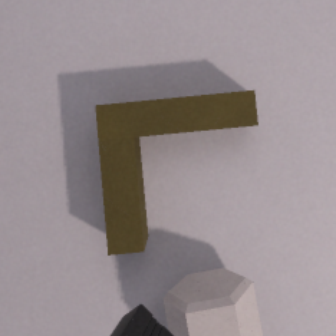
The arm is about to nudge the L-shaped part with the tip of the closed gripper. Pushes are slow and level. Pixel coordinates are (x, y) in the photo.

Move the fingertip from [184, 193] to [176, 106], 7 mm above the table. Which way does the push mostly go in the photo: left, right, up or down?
up

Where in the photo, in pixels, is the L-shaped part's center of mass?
[155, 145]

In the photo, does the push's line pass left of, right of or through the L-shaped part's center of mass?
Right of it

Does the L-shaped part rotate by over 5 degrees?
Yes.
